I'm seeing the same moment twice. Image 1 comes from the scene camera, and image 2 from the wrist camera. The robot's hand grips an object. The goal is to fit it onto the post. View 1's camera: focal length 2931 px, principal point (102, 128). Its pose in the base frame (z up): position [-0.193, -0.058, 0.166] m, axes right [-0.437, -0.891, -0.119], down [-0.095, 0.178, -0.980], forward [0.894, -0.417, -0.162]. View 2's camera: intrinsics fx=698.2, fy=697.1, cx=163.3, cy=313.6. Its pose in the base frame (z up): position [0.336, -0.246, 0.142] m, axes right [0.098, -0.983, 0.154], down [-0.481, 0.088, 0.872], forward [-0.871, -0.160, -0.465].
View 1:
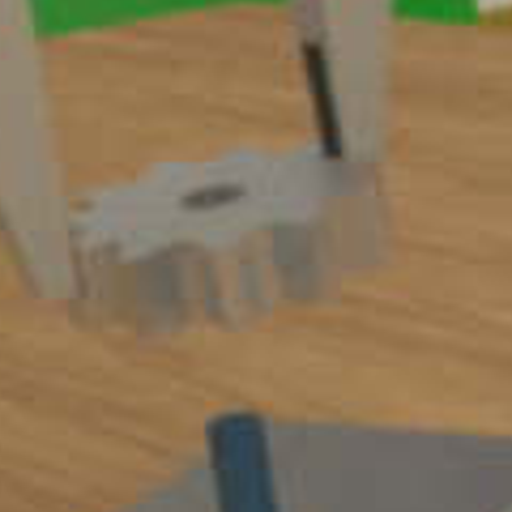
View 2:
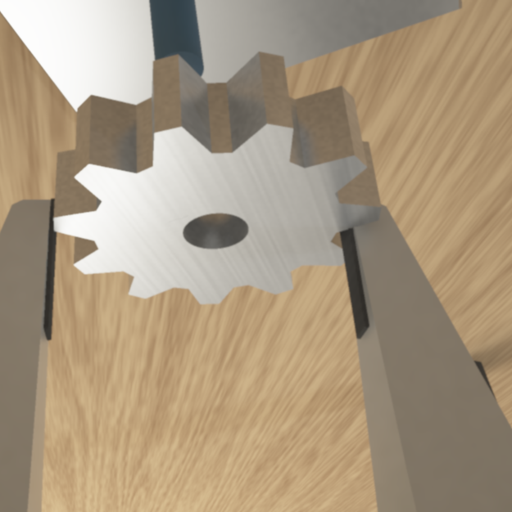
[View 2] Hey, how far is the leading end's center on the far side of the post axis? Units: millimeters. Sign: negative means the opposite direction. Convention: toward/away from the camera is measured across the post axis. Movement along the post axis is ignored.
0.6
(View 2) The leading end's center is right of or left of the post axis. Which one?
right
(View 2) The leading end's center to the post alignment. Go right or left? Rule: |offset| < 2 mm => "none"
left
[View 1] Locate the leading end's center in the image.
(228, 275)
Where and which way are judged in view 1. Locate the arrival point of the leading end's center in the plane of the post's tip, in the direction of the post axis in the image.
(252, 415)
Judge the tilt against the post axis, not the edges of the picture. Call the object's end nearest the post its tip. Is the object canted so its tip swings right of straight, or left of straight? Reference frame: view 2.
Right
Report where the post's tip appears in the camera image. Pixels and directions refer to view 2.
(179, 70)
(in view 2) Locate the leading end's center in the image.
(211, 168)
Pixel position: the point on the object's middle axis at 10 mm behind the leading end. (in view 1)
(216, 219)
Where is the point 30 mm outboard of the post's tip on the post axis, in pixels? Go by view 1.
(205, 253)
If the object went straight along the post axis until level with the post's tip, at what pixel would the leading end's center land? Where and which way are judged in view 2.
(198, 69)
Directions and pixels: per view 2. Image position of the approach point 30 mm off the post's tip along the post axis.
(193, 190)
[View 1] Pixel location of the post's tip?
(233, 421)
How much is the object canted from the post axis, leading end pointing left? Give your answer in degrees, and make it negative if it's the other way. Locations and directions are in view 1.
-2.4
